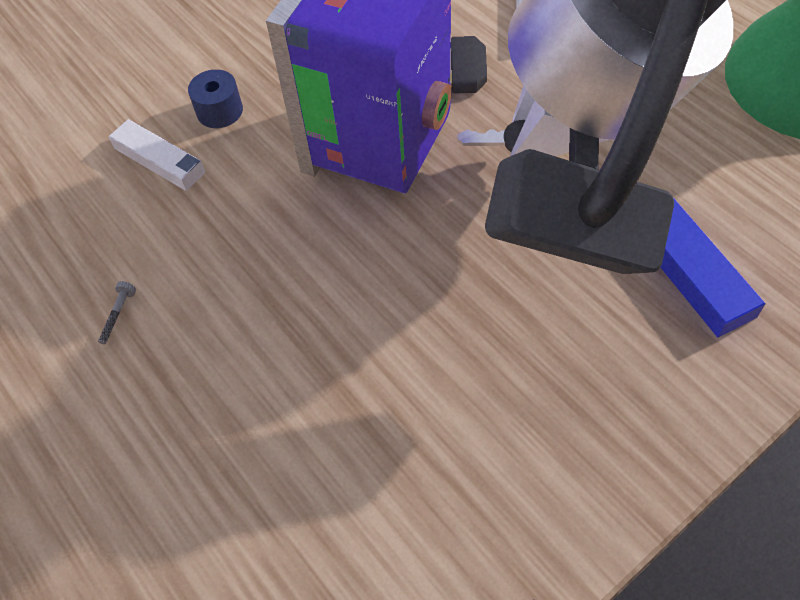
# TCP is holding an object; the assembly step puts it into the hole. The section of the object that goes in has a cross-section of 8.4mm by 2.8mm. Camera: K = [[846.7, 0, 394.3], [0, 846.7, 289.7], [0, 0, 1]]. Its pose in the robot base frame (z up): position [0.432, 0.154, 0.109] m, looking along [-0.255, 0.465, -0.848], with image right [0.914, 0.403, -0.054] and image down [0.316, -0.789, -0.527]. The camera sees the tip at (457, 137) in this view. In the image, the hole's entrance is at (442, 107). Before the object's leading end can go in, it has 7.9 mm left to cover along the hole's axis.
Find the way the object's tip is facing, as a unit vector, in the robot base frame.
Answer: [-0.95, -0.28, -0.10]
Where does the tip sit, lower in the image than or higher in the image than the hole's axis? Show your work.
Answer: Tip at (457, 137), hole at (442, 107)
Gap along the axis ≈ 7.9 mm
Pushed straight in, it lands at (443, 133)
Its miss has a component of 25.1 px down in the image
Scale that way ≈ 2.0 px/mm
Offset = 25.1 / 2.0 = 12.6 mm
So: lower
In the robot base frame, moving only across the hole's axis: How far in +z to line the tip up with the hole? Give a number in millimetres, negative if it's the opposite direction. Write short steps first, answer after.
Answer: Move down in the image ≈ -12.6 mm, along [0.00, -0.76, -0.65]
Move away from the camera ≈ -15.8 mm, along [0.00, 0.65, -0.76]
z: -12.6 × -0.65 + -15.8 × -0.76 = 20.2 mm
So: 20.2
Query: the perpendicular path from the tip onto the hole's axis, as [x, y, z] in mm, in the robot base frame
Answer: [0.0, -0.9, 20.2]
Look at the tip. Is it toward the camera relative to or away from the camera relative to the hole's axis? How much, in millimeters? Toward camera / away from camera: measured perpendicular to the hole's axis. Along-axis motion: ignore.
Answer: away, 15.8 mm
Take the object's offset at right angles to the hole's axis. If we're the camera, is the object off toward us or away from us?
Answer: away from us
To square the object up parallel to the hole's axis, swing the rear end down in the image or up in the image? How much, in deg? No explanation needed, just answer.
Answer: down, 16 deg
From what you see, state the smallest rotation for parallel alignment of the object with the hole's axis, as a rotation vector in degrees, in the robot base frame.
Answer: [0, 6, -16]
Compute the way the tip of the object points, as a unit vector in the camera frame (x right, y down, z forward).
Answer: [-0.98, -0.03, 0.20]
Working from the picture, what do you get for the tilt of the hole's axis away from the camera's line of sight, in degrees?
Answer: 75 deg
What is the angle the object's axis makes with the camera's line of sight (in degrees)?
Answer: 83 deg
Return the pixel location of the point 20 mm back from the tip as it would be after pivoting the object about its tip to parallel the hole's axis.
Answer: (494, 148)
